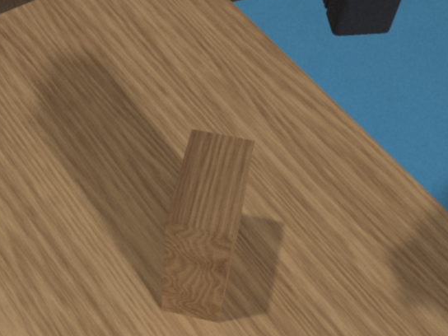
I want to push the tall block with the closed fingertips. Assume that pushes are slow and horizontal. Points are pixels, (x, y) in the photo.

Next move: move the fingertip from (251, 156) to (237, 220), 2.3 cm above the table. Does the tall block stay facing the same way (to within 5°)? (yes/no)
no
